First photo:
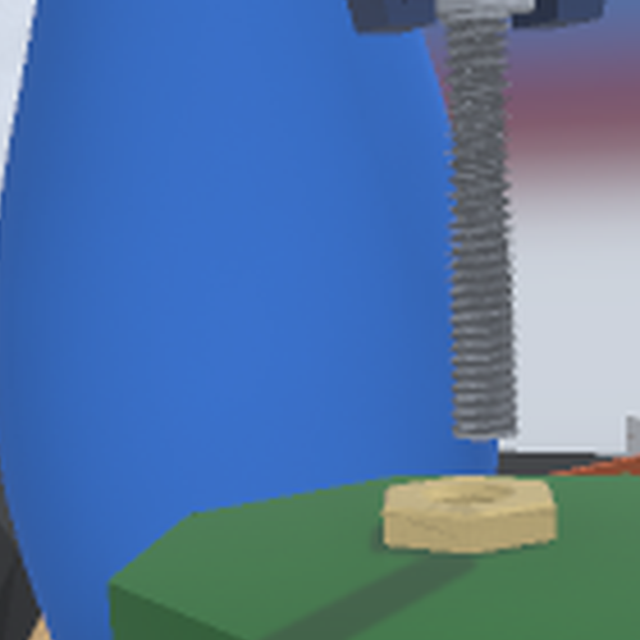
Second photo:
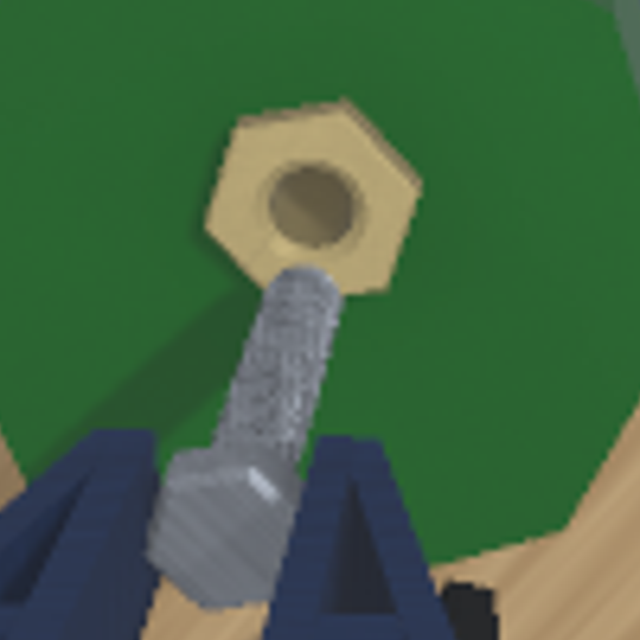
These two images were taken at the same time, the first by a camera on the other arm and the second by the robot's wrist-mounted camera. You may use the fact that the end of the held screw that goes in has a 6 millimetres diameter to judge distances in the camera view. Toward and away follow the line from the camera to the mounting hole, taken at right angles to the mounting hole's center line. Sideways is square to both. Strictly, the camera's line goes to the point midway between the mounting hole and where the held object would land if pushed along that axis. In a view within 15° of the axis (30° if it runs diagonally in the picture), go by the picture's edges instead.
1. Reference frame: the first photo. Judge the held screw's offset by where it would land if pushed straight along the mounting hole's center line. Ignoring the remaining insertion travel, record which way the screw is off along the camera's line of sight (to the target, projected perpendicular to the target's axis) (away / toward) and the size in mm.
Toward, 5 mm
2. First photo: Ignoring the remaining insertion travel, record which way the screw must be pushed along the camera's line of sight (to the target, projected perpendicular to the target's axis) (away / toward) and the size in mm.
Away, 5 mm
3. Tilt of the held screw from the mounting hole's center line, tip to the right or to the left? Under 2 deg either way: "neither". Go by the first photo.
neither
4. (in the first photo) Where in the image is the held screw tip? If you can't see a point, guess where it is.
[485, 434]
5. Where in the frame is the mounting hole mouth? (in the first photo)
[467, 493]
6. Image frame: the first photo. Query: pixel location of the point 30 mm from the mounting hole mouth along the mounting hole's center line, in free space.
[458, 149]
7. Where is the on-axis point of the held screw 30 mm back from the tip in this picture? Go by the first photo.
[476, 71]
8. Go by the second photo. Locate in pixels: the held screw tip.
[304, 299]
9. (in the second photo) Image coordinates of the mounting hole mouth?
[310, 212]
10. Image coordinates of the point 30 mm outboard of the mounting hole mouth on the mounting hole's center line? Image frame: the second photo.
[256, 369]
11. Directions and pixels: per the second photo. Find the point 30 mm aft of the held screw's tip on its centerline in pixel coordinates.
[247, 477]
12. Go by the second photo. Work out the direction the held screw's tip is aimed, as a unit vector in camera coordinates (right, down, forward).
[-0.02, -0.43, 0.90]
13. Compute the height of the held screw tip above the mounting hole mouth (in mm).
6 mm
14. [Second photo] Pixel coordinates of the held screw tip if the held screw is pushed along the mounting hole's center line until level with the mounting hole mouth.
[313, 270]
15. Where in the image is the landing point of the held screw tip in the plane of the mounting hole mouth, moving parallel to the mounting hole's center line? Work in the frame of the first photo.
[487, 503]
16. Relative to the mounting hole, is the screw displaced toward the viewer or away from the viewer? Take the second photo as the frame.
Away from the viewer
